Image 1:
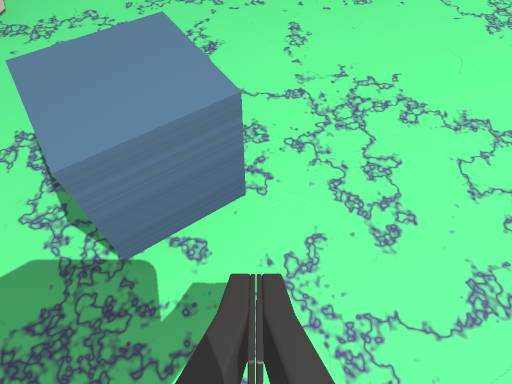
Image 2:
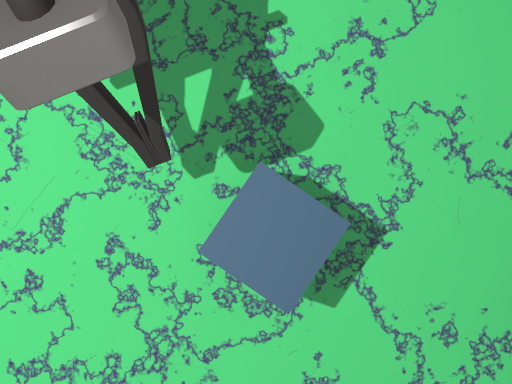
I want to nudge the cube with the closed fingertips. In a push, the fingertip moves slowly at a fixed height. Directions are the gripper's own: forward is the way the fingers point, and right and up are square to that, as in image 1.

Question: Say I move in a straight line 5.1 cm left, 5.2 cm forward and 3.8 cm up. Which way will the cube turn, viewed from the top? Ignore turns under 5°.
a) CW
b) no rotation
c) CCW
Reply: a

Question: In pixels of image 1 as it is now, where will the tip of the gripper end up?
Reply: (124, 127)
